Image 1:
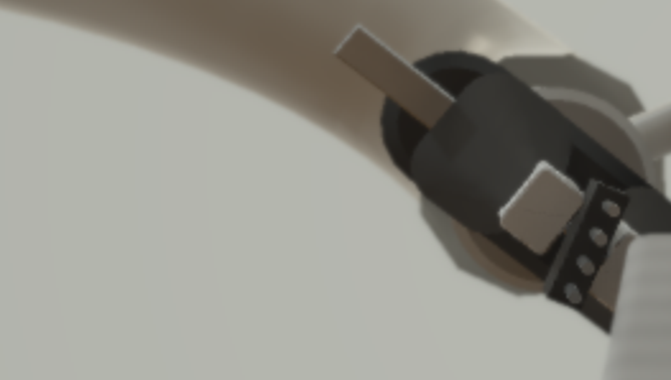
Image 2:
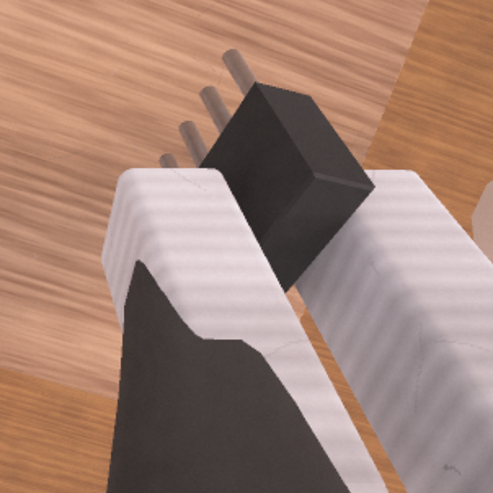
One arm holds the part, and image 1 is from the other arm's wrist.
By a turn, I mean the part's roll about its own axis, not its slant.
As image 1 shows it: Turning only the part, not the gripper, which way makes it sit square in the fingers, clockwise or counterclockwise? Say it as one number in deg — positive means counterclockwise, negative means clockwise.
-15.1
